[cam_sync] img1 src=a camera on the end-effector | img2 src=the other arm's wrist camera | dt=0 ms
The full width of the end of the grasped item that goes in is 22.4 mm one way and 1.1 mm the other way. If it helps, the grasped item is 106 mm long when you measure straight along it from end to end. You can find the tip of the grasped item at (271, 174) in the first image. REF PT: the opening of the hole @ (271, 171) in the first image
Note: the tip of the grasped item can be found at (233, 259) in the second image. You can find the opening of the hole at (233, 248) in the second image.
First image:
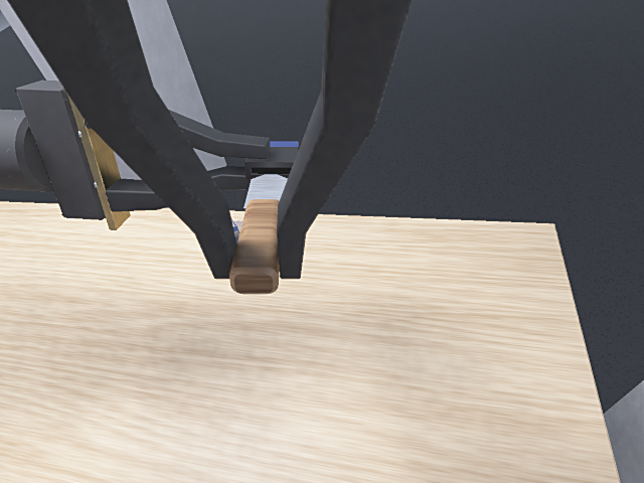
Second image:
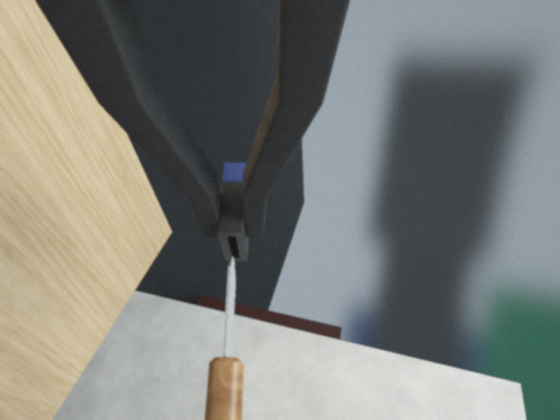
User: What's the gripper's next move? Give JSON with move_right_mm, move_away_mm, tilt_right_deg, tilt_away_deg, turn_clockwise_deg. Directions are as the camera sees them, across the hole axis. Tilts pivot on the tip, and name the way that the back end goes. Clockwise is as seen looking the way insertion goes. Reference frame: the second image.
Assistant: {"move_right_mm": 0.0, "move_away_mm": 0.0, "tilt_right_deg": 0, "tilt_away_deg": 0, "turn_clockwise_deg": 0}
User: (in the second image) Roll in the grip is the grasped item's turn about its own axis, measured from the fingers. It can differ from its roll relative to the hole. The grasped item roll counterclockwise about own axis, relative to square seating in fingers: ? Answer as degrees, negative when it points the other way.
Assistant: 0
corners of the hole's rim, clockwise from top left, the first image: (251, 167), (292, 168), (292, 174), (251, 173)
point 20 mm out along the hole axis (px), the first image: (269, 184)
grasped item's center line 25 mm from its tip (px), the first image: (268, 192)
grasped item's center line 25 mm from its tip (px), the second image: (230, 311)
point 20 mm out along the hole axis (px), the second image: (231, 288)
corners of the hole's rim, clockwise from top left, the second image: (226, 236), (235, 236), (239, 258), (232, 258)
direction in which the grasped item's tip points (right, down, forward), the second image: [0.00, -0.87, 0.49]
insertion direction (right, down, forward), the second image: [0.00, -0.87, 0.49]
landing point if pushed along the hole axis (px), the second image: (233, 248)
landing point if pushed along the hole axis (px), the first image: (271, 171)
